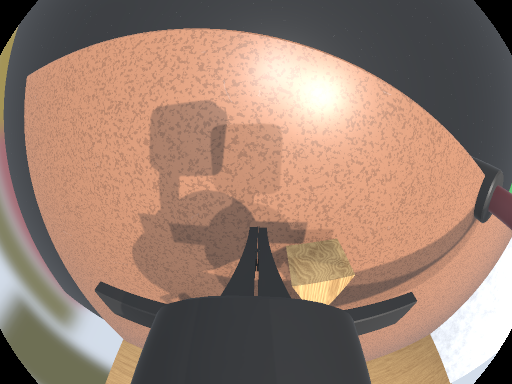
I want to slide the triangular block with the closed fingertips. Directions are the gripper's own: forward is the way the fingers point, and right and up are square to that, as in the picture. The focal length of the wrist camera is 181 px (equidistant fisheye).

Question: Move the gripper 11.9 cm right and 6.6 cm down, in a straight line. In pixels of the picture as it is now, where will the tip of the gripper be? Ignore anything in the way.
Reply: [380, 283]

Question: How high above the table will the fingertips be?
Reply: 2.7 cm

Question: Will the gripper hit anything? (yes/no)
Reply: yes
